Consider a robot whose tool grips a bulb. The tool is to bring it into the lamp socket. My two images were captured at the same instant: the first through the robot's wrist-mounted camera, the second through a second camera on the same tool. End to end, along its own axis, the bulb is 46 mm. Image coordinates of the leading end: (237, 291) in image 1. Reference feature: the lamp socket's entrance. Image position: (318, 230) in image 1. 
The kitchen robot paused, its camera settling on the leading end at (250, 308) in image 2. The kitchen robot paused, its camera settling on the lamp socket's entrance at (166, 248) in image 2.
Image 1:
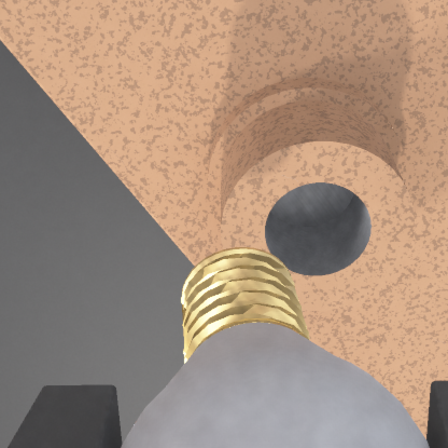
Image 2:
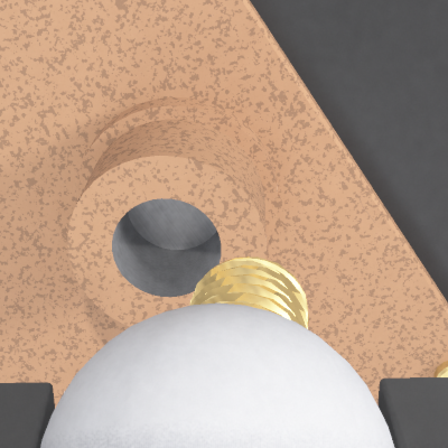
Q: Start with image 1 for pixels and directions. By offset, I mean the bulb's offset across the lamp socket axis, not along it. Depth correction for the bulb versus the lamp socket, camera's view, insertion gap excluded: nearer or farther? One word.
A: farther
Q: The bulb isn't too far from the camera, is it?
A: No, it isn't.
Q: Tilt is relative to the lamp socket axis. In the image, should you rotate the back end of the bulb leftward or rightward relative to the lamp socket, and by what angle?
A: Leftward, 4.4°
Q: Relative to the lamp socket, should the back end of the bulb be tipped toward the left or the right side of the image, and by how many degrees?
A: Toward the left side, 4.4 degrees
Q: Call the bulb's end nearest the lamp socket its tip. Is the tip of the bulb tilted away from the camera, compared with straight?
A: No
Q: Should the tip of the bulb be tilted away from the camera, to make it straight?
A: Yes
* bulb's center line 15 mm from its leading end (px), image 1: (252, 381)
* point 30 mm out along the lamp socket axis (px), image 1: (349, 376)
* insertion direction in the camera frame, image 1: [-0.05, -0.42, 0.91]
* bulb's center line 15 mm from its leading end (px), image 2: (237, 377)
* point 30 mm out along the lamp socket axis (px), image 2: (137, 387)
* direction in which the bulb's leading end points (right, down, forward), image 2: [0.13, -0.27, 0.95]
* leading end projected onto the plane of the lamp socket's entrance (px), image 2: (250, 251)
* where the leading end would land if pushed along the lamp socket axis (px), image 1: (236, 231)
